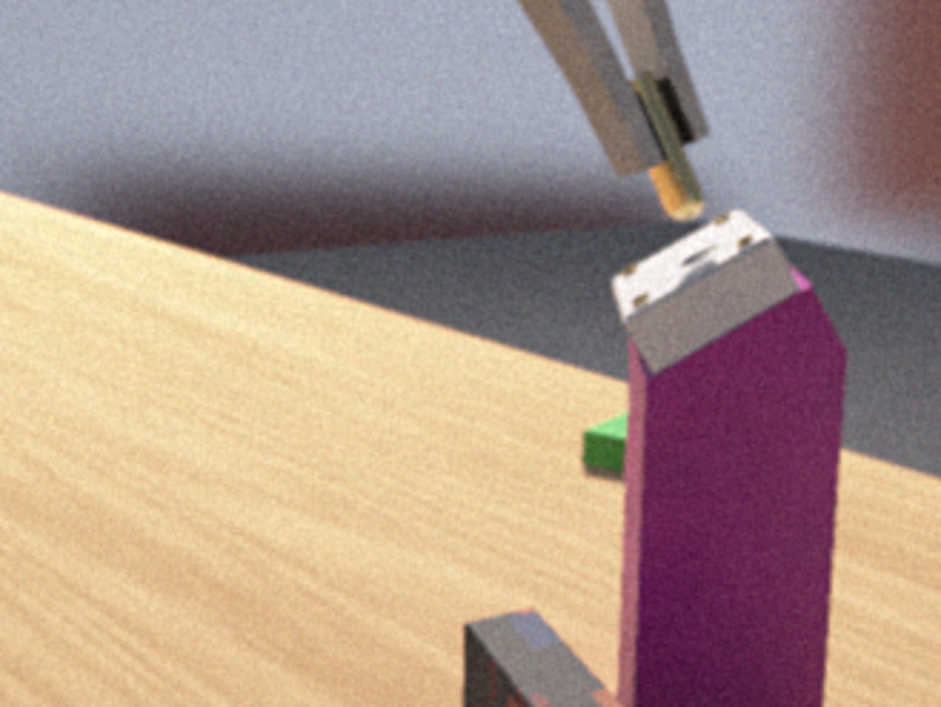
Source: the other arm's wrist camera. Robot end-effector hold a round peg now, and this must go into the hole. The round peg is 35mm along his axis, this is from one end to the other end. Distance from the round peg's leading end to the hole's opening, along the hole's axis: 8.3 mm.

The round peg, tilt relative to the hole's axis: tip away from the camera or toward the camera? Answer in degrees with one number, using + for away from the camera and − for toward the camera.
2
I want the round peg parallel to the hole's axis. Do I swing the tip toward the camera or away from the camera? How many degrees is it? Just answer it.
2° toward
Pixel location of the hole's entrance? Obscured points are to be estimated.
[697, 256]
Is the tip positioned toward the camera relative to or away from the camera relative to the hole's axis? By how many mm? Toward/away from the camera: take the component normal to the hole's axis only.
Can't tell exactly from this view: somewhere between 7 mm toward and 7 mm away. I'd look again from closer, or from another side.
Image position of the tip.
[691, 217]
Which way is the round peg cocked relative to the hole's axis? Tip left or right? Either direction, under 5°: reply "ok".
left
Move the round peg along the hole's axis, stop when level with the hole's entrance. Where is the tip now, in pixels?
[708, 247]
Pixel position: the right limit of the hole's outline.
[716, 246]
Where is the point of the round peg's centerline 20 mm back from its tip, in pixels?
[657, 138]
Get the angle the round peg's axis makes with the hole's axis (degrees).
6
